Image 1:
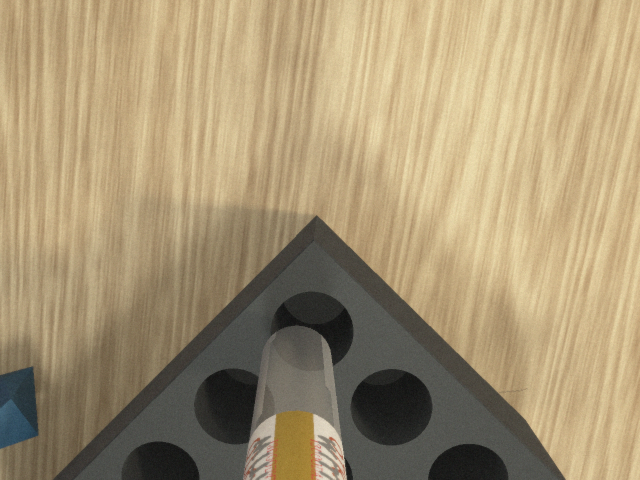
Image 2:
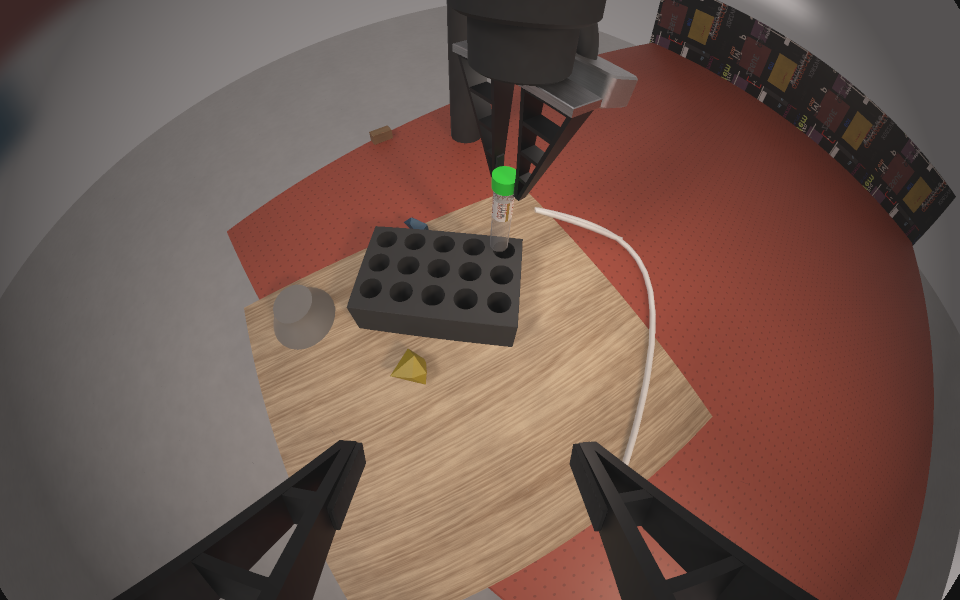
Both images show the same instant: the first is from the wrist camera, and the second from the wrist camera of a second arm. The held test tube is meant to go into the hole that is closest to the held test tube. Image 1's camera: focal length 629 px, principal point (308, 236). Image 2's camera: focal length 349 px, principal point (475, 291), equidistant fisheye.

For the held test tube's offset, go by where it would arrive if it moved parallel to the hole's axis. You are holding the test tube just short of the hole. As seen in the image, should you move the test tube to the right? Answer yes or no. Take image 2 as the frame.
Yes
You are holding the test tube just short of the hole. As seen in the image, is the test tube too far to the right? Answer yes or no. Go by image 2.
No
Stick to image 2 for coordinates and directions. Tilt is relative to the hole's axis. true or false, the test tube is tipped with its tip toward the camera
false
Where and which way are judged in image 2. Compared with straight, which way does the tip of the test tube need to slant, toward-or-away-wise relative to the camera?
Toward the camera
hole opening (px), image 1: (312, 331)
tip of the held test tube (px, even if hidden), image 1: (296, 356)
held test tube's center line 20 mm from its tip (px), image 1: (296, 397)
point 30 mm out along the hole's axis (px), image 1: (308, 382)
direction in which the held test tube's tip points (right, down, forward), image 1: [-0.01, -0.21, 0.98]
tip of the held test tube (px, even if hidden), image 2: (498, 244)
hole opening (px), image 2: (503, 249)
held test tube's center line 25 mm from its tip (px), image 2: (500, 226)
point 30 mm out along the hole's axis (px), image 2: (506, 227)
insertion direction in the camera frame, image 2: [-0.01, 0.53, 0.85]
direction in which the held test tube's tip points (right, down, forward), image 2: [-0.01, 0.47, 0.88]
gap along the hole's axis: 6.4 mm
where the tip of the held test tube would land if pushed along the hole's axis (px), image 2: (498, 249)
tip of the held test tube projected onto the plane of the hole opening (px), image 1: (298, 347)
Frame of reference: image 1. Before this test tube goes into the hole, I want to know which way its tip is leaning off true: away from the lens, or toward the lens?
Toward the lens
